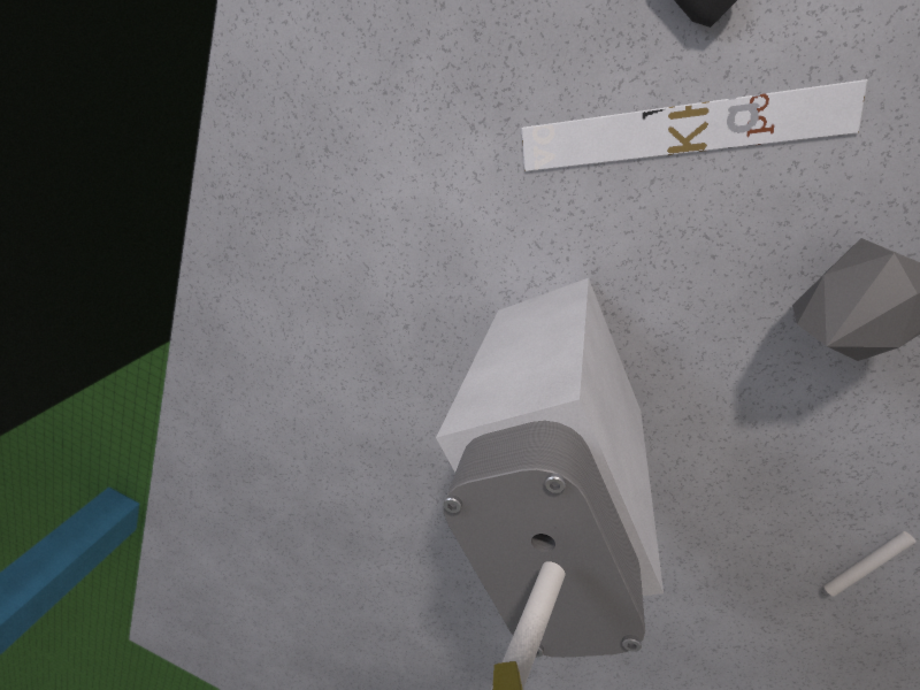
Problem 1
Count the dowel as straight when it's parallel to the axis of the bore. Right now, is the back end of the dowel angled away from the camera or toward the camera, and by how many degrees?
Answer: Away from the camera, 4.7 degrees
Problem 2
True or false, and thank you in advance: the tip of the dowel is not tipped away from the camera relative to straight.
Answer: True
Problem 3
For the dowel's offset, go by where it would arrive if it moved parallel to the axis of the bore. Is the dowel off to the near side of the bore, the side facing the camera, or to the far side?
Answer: far
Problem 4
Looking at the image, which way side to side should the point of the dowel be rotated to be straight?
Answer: Left
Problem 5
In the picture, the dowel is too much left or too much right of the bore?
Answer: Too much right
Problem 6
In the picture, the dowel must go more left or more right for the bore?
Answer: More left
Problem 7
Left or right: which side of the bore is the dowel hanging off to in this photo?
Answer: right
